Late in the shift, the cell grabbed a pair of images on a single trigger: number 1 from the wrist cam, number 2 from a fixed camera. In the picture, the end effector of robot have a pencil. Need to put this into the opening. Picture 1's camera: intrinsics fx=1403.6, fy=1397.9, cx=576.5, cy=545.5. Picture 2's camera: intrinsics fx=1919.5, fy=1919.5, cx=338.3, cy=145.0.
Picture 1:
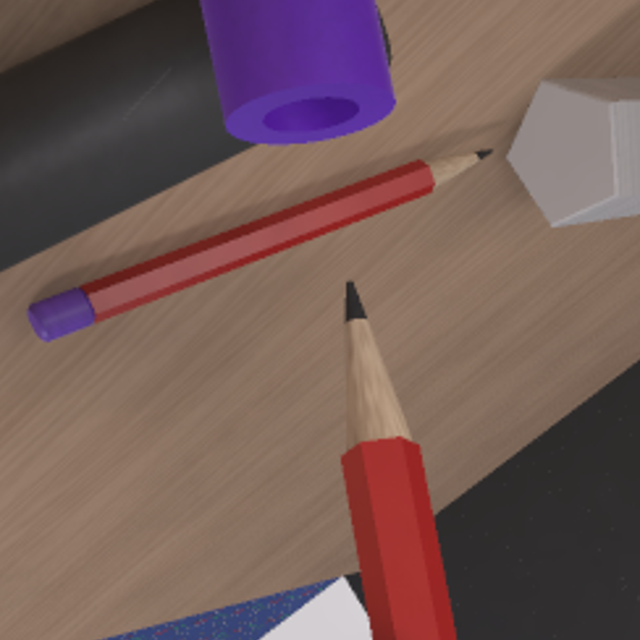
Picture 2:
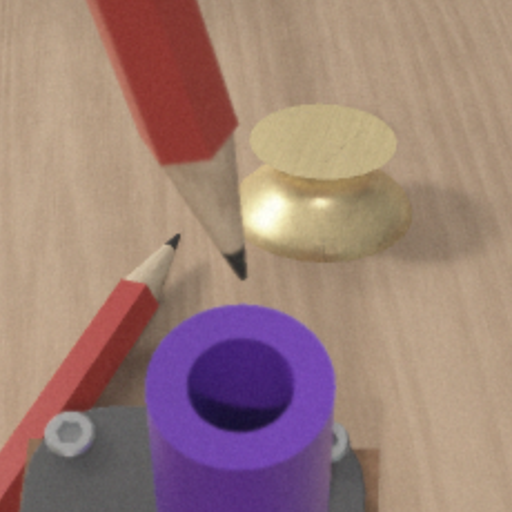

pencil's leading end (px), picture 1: [349, 282]
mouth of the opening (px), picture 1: [311, 115]
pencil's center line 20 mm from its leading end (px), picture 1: [377, 434]
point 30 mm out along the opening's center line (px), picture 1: [359, 355]
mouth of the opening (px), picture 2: [240, 384]
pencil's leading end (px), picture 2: [243, 276]
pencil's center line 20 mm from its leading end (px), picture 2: [194, 145]
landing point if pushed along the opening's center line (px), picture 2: [244, 381]
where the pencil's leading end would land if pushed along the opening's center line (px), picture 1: [316, 115]

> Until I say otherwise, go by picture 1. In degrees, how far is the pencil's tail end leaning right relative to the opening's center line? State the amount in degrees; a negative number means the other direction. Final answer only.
-0.9

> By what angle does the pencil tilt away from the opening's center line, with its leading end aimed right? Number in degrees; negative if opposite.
0.9

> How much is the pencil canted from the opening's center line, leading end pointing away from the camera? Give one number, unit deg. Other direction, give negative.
13.8

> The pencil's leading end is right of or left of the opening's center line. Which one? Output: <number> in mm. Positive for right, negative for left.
1

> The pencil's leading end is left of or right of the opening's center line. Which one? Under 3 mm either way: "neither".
neither
